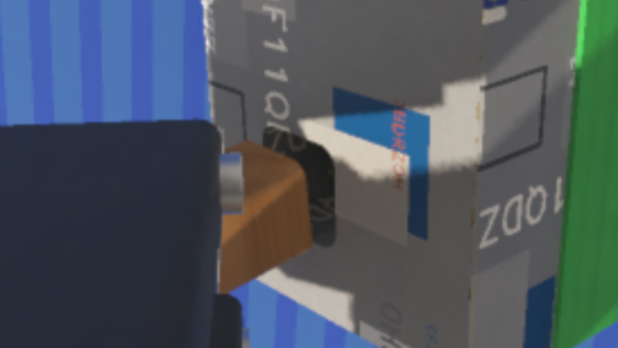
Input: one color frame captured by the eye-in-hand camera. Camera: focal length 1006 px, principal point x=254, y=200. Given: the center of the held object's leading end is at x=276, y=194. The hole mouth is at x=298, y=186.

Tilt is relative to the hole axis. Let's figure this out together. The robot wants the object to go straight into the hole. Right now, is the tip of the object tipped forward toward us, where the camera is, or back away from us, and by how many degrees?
Forward toward us, 4 degrees.
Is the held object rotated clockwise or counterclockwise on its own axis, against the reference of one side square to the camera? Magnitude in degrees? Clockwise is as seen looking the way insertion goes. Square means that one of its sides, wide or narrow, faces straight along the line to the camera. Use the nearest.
Clockwise, 34°
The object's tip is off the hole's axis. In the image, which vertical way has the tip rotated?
Up
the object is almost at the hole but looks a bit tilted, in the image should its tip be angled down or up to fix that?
its tip should be angled down.
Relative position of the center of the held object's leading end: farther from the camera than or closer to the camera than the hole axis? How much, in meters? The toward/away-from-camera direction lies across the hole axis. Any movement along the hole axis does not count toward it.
Farther, 0.0023 m
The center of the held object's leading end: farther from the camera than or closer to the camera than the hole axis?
Farther
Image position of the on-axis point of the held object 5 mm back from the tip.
x=247, y=208
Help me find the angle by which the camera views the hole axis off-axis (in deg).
54°
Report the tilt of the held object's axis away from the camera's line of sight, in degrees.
59°
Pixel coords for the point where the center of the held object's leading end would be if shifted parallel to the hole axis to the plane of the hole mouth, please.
x=288, y=190
